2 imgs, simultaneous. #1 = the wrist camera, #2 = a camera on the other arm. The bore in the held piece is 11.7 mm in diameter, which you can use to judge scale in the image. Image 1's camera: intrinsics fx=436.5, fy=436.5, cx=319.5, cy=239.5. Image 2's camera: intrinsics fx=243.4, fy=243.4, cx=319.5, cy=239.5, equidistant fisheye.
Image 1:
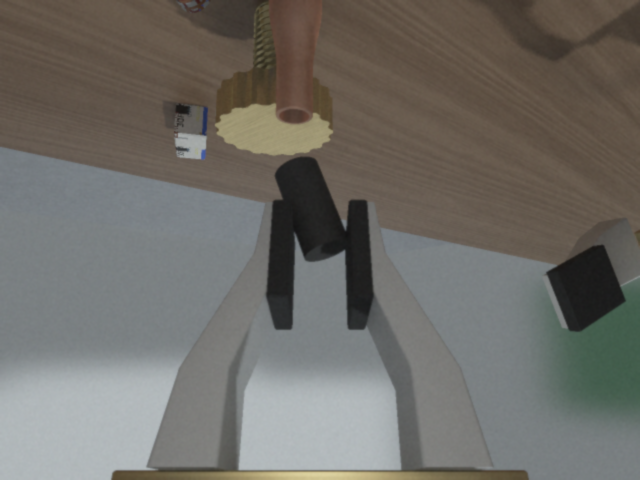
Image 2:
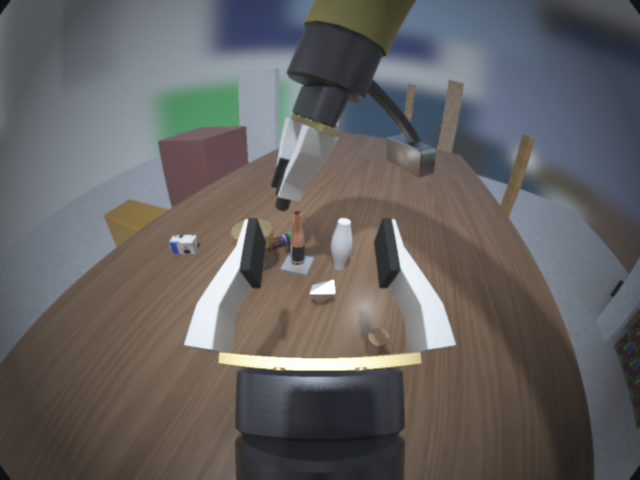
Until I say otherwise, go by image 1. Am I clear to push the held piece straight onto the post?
Not yet. Tilt the held piece's tail end 19° to the left and 11° away from the viewer, pivoting on its leading end. Shift the held piece 0.08 cm to the left and 1.64 cm toward the viewer. Then slide it straight on.
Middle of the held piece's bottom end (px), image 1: [296, 169]
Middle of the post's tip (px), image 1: [294, 116]
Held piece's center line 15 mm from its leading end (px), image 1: [311, 209]
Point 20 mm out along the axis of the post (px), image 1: [293, 181]
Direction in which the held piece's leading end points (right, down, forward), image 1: [-0.34, -0.88, 0.34]
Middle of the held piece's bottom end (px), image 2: [281, 206]
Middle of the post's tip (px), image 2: [297, 212]
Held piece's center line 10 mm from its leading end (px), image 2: [283, 199]
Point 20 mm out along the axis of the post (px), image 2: [297, 195]
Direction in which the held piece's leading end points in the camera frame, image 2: [-0.31, 0.60, 0.74]
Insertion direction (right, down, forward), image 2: [-0.05, 0.82, 0.57]
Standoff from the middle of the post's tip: 1.02 cm
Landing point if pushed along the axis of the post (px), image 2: [282, 214]
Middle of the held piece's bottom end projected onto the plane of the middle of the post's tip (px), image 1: [296, 140]
